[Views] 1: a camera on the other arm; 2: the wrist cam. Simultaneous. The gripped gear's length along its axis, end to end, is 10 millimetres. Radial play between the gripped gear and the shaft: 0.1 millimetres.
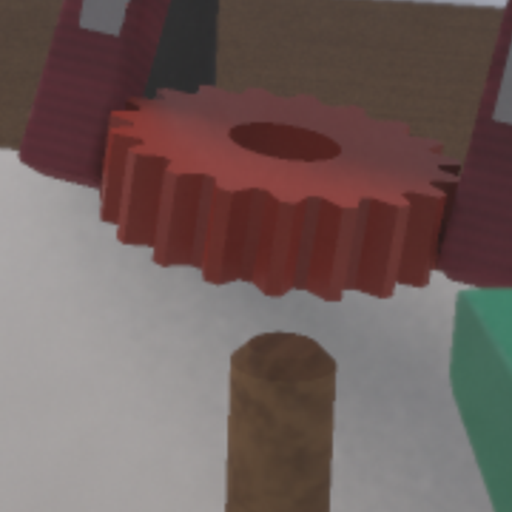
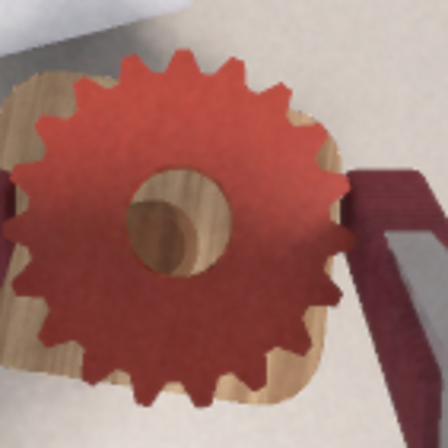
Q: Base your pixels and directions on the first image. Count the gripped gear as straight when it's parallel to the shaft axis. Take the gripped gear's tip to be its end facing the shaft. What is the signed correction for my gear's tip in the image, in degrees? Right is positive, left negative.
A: 7°
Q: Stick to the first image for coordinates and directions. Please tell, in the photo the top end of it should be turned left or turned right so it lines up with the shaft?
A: left
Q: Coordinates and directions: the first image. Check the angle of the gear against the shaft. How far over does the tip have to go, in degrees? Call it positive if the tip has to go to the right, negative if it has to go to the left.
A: +7°
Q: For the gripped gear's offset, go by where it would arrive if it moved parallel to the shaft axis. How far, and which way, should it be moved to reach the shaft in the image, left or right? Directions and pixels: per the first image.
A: 2.0 mm right
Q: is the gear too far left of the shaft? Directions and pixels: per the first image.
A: yes
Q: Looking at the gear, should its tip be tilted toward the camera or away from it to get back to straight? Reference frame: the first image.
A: toward
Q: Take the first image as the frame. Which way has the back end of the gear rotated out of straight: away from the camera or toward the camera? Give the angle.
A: Toward the camera, 3°
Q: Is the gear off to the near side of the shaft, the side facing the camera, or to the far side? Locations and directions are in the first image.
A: near
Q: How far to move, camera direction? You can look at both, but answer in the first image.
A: 2.6 mm away from the camera.
